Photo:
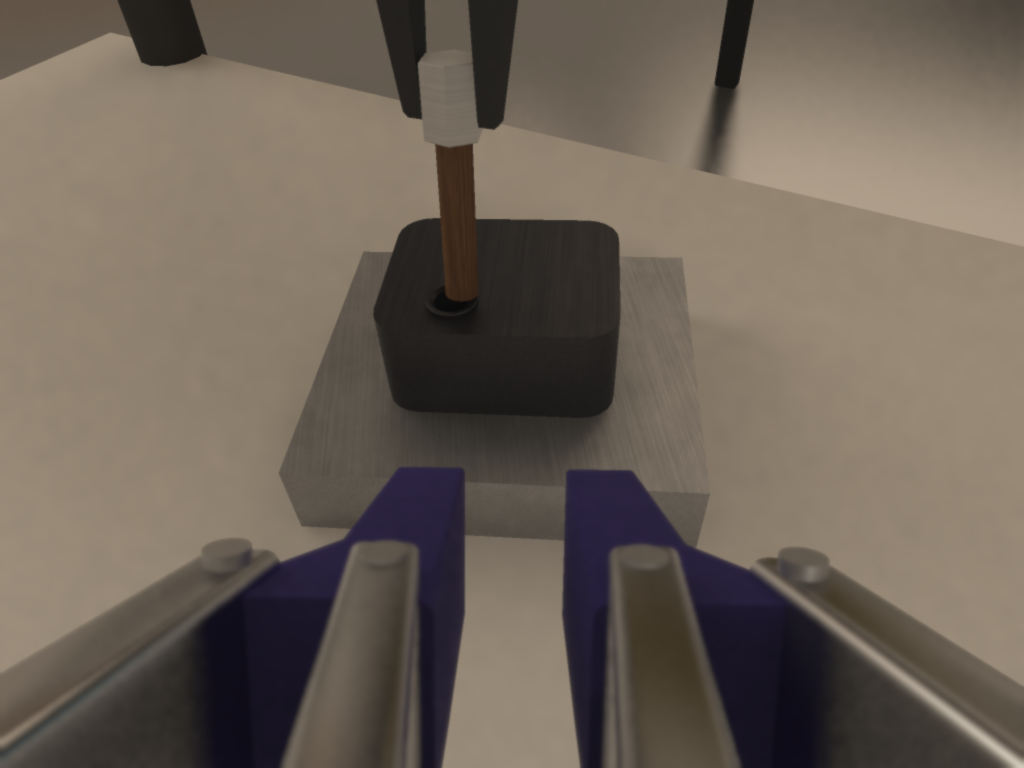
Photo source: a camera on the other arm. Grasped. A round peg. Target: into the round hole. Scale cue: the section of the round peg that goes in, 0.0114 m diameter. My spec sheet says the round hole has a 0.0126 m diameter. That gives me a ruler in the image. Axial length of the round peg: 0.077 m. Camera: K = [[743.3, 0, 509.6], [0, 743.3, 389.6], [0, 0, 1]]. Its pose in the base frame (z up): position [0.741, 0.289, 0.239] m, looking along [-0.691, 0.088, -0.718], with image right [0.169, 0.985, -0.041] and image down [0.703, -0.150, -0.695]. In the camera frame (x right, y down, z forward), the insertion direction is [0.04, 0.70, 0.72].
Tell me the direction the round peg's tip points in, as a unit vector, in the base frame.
[0.12, -0.05, -0.99]

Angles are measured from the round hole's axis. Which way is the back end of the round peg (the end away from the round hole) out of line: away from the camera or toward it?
Away from the camera

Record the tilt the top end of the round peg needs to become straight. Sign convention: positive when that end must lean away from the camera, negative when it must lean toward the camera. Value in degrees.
-7°

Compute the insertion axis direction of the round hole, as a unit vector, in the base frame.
[0.00, 0.00, -1.00]

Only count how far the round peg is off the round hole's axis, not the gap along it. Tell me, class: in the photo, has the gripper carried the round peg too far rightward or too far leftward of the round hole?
It has carried it too far rightward.

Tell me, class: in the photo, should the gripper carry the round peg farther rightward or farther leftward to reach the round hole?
It should carry it farther leftward.

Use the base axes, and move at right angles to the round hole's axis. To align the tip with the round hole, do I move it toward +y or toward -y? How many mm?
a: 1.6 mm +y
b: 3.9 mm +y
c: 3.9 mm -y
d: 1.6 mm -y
c

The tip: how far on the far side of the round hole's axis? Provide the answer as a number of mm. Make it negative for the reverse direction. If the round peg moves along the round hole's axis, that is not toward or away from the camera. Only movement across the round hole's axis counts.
-0.7

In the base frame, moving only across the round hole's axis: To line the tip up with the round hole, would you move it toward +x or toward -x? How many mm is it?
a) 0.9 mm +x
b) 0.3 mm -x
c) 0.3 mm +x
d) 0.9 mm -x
d

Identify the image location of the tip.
(462, 292)

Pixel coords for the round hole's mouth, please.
(451, 298)

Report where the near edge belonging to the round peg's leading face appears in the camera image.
(463, 301)

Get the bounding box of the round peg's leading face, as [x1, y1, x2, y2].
[445, 284, 478, 301]

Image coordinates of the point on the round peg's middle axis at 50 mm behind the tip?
(454, 151)

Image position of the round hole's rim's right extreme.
(469, 296)

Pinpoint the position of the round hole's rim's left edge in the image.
(433, 299)

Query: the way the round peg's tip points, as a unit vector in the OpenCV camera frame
[0.01, 0.78, 0.62]

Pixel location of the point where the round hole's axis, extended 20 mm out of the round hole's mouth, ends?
(445, 250)

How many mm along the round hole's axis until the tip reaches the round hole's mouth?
2.4 mm

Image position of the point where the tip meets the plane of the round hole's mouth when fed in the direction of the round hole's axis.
(462, 298)

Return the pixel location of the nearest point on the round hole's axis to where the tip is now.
(450, 292)

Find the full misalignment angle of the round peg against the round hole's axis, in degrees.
8°
